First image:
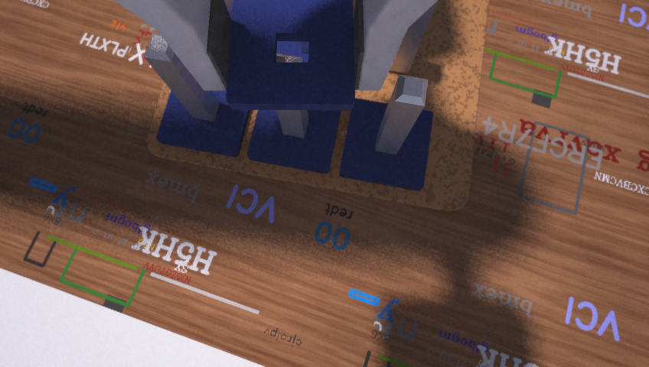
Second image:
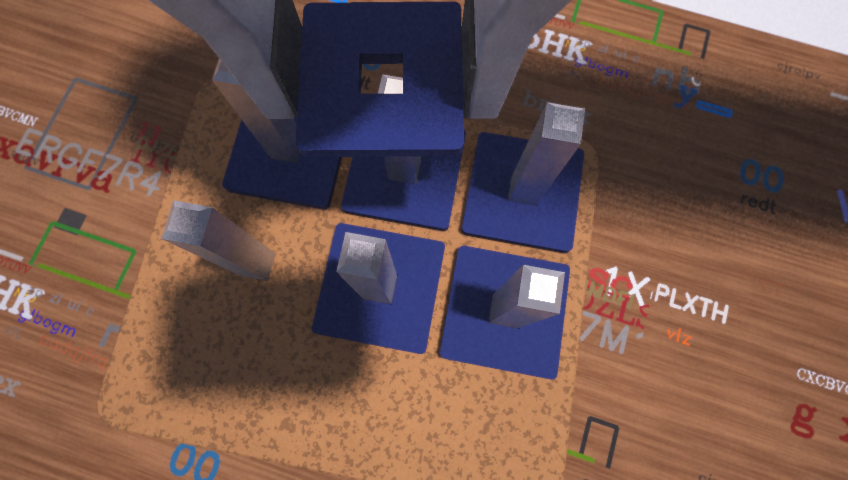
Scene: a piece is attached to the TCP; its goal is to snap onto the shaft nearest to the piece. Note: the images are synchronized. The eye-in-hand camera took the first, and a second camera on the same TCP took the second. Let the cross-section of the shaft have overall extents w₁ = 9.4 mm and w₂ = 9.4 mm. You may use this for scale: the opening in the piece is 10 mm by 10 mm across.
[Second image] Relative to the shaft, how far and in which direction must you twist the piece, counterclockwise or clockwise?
Twist it 11° clockwise.
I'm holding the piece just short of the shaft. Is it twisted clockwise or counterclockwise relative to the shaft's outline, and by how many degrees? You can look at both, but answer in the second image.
Counterclockwise, 11 degrees.
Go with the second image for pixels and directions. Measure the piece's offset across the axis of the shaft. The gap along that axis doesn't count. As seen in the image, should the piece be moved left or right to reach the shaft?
Right
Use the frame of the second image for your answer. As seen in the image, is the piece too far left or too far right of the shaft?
Too far left
